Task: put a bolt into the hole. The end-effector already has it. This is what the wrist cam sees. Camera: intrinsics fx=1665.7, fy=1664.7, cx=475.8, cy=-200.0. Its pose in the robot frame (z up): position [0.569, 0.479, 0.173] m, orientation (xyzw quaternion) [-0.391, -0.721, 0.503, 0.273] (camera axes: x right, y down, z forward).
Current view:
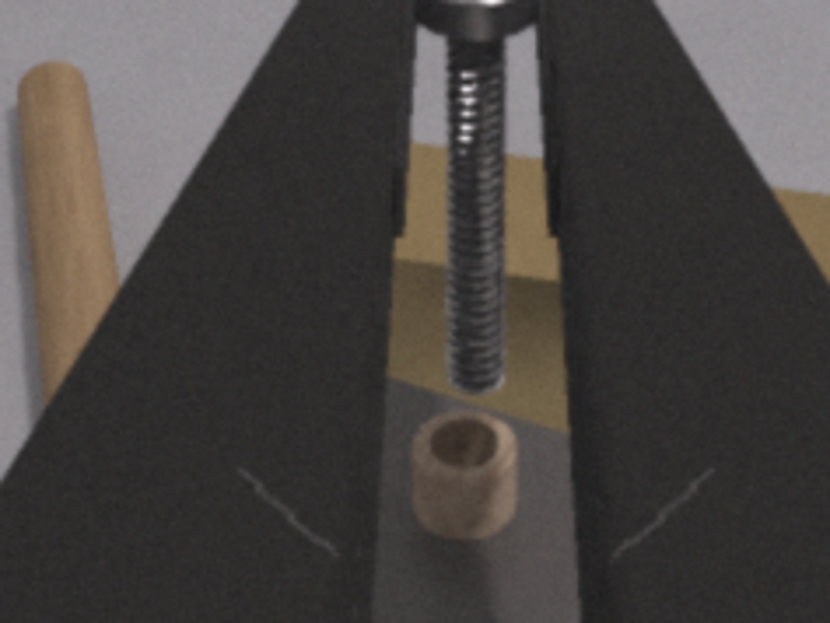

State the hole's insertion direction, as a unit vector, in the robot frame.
[0.00, 0.00, -1.00]
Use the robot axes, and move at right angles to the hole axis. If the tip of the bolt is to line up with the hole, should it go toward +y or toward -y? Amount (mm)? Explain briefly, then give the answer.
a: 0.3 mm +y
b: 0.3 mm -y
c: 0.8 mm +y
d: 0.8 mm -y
Move to the right ≈ -1.0 mm, along [-0.55, 0.84, 0.00]
Move further from the camera ≈ -0.1 mm, along [-0.84, -0.55, 0.00]
y: -1.0 × 0.84 + -0.1 × -0.55 = -0.8 mm
Final answer: d
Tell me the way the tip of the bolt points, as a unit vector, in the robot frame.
[0.04, 0.03, -1.00]
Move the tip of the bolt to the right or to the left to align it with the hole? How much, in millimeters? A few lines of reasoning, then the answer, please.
Tip at (476, 378), hole at (464, 442)
Gap along the axis ≈ 6.6 mm
Pushed straight in, it lands at (476, 441)
Its miss has a component of 11.4 px to the right
Scale that way ≈ 11.68 px/mm
Offset = 11.4 / 11.68 = 1.0 mm
Final answer: left, 1.0 mm
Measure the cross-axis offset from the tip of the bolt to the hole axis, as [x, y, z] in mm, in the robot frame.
[0.6, -0.7, 0.0]
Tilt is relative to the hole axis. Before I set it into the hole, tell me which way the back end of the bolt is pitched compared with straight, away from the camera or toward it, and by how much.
Away from the camera by 3°
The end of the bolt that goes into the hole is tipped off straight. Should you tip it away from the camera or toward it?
away
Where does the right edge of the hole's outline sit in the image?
(499, 442)
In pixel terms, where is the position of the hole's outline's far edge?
(464, 418)
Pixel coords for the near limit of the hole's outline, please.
(464, 468)
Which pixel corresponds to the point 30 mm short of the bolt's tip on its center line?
(476, 55)
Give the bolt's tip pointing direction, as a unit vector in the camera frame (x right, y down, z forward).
[0.00, 0.95, 0.30]
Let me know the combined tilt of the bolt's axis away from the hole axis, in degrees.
3 degrees
